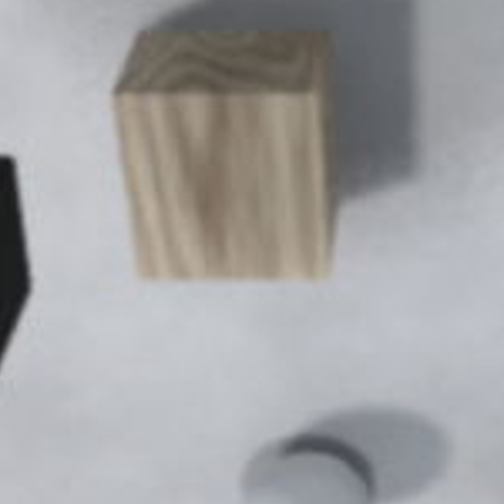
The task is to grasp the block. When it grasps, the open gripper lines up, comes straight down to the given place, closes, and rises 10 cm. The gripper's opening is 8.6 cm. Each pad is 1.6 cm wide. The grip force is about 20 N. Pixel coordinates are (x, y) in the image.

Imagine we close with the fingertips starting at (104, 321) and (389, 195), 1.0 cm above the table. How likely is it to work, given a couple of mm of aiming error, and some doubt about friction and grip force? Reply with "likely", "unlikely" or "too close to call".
unlikely
